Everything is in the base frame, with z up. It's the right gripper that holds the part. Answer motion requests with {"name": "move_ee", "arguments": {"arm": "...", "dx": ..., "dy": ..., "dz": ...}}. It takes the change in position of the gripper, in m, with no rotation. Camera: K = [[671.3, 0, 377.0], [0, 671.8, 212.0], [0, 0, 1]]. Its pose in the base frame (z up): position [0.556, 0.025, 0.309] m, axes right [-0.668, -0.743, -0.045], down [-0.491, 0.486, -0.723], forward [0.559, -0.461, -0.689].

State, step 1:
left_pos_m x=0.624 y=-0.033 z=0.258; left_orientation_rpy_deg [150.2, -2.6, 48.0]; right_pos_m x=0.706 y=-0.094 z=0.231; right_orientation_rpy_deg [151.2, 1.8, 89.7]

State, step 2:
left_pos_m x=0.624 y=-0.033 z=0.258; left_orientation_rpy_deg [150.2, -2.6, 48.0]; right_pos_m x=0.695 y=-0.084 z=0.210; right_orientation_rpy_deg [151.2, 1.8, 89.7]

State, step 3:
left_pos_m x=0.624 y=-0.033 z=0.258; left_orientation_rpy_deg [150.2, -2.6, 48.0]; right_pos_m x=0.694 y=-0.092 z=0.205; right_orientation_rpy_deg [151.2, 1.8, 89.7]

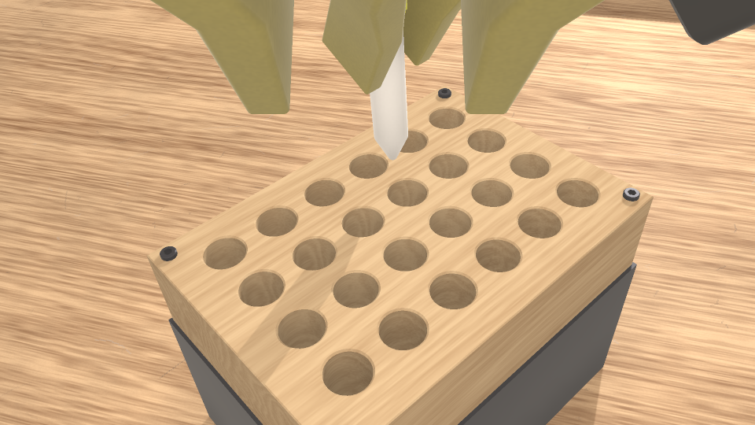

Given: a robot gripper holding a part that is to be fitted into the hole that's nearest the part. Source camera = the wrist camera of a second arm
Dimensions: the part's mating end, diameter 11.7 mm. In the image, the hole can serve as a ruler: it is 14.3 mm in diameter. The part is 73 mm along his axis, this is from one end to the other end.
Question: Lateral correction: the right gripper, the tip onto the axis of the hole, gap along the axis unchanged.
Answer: {"name": "move_ee", "arguments": {"arm": "right", "dx": -0.007, "dy": 0.000, "dz": 0.000}}
